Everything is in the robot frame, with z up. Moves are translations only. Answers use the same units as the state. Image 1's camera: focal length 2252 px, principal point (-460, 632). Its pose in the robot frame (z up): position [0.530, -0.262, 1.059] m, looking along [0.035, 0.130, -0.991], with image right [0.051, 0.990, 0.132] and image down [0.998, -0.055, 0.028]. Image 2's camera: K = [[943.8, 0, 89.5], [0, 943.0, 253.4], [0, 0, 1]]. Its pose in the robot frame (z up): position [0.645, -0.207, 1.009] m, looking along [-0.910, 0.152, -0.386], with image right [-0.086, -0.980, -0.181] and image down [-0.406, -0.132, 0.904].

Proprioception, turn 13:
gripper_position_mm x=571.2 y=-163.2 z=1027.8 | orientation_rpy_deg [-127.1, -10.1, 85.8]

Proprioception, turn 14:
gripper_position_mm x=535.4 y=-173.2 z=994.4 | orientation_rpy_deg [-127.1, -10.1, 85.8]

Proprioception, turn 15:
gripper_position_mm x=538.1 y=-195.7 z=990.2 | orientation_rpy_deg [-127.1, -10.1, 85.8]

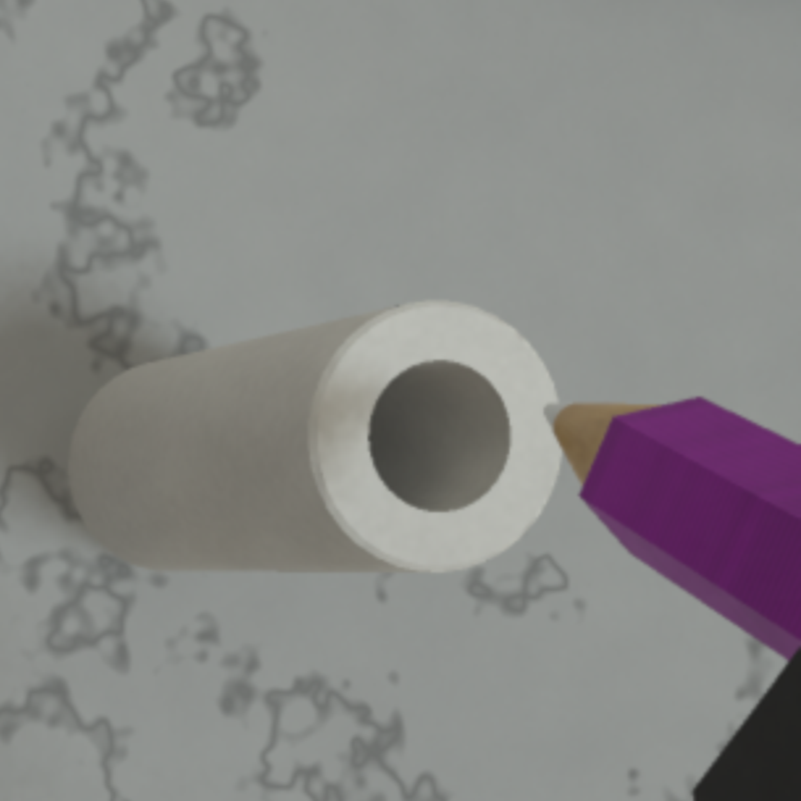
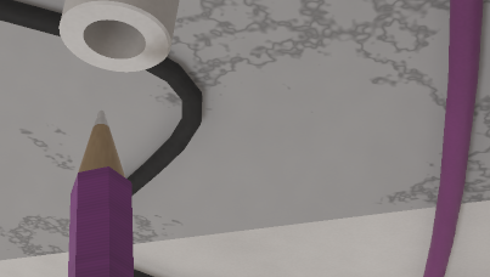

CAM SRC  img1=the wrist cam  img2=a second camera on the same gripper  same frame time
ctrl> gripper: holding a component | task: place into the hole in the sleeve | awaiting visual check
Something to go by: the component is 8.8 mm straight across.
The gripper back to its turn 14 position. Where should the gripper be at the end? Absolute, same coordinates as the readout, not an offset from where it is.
x=535.4 y=-173.2 z=994.4
